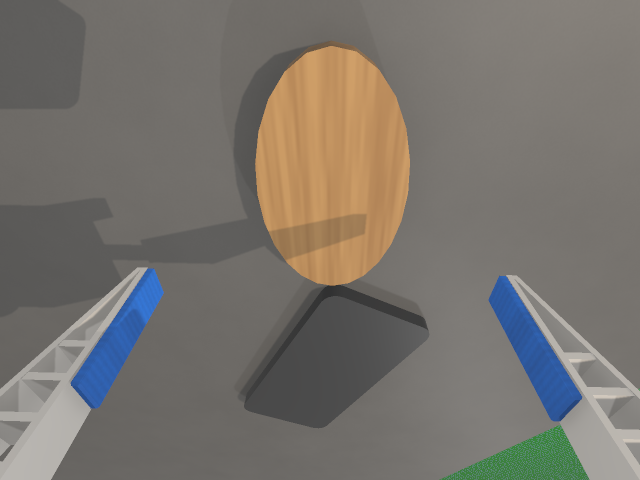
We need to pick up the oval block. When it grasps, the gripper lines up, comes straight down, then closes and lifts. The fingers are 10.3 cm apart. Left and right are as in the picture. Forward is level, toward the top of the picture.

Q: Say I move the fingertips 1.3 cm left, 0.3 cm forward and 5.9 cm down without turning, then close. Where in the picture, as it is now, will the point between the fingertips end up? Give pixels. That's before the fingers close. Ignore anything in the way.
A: (297, 185)

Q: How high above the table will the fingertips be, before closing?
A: 0.6 cm

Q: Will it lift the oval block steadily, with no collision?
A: Yes

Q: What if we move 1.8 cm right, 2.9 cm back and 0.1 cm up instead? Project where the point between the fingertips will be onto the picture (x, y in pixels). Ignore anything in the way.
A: (374, 345)

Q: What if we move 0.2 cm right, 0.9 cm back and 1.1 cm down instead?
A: (330, 279)

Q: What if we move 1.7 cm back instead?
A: (324, 320)

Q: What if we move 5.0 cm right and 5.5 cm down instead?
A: (440, 198)

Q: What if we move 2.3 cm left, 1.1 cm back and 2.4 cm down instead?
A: (265, 260)

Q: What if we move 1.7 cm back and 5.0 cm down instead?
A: (325, 234)

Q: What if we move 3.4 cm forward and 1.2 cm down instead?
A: (326, 163)

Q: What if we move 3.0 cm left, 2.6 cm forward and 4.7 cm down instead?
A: (247, 144)
